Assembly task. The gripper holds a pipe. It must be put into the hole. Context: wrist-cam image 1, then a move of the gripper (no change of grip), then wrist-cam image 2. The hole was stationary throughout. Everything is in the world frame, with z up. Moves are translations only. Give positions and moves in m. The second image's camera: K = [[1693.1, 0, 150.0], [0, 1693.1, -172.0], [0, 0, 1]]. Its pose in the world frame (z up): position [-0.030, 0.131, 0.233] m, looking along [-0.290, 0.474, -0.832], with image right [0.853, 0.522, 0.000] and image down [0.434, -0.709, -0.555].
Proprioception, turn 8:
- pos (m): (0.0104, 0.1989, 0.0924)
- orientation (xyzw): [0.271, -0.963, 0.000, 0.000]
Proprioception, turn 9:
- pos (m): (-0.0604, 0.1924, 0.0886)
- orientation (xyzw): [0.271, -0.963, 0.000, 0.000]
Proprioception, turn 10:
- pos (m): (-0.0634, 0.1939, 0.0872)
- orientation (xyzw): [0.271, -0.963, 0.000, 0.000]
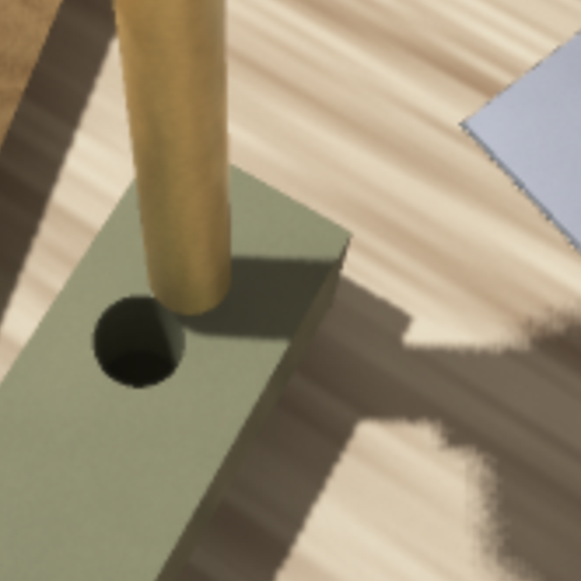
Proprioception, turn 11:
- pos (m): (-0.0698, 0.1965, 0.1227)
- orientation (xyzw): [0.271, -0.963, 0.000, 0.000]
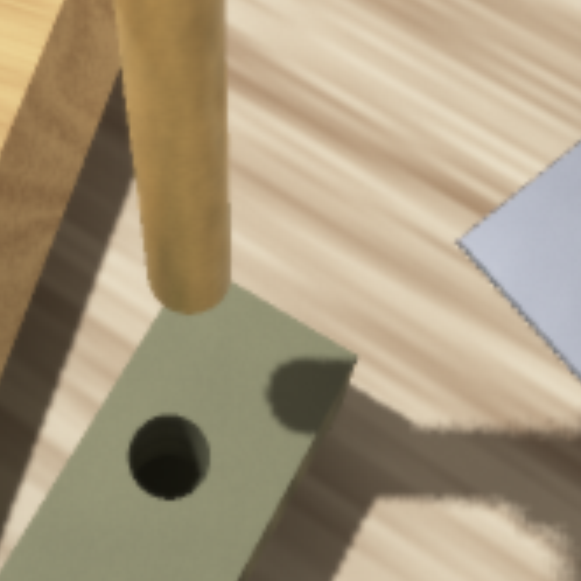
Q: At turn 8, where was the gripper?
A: (0.0104, 0.1989, 0.0924)
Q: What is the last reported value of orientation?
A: [0.271, -0.963, 0.000, 0.000]
